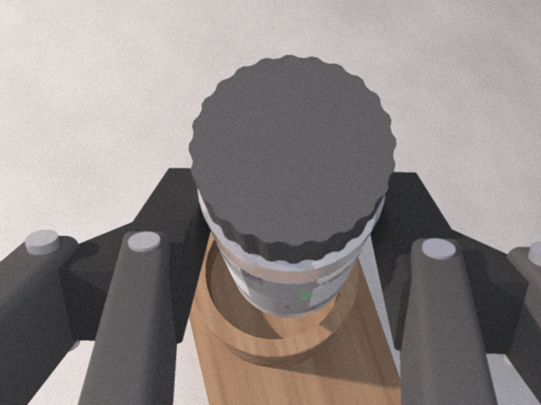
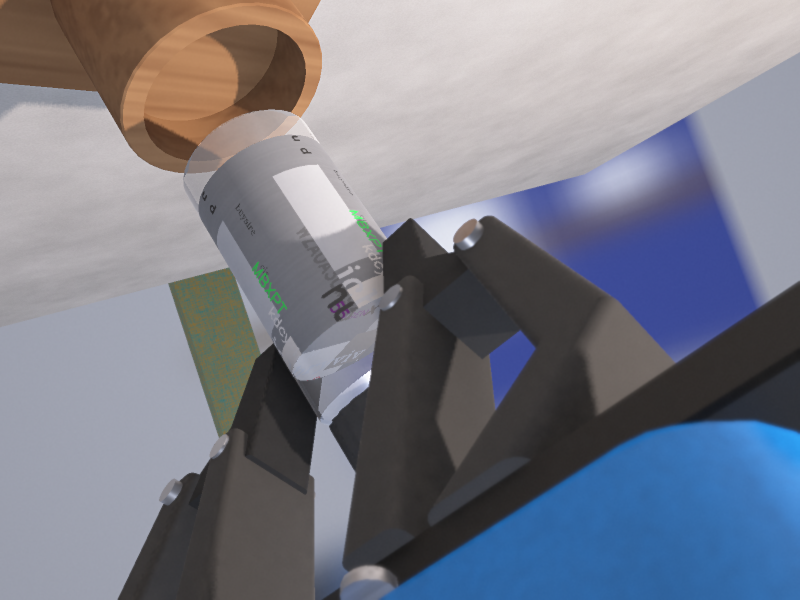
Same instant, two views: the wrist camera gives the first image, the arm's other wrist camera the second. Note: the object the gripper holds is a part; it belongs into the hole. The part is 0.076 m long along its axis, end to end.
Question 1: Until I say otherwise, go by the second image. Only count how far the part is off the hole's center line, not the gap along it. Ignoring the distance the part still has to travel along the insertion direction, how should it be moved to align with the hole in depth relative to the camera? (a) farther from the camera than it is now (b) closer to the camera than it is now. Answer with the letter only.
b

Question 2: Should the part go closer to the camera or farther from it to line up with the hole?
Closer

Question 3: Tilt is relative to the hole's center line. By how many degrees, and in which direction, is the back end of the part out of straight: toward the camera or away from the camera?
2.2°, toward the camera

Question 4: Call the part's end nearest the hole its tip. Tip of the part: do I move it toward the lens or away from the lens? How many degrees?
Toward the lens, 2.2°

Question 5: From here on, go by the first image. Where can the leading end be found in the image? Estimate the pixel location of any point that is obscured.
(289, 260)

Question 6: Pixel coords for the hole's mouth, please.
(274, 269)

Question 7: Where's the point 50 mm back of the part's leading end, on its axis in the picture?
(290, 202)

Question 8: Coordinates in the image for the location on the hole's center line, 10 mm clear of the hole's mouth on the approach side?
(273, 260)

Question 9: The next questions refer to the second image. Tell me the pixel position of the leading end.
(246, 157)

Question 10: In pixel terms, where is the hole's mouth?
(230, 99)

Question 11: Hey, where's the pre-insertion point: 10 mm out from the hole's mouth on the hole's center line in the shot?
(250, 129)

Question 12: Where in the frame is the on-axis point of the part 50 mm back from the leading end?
(357, 330)

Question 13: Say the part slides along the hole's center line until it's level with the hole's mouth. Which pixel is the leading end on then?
(216, 111)

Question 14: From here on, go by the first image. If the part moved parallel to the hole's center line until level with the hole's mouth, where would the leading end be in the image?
(288, 272)
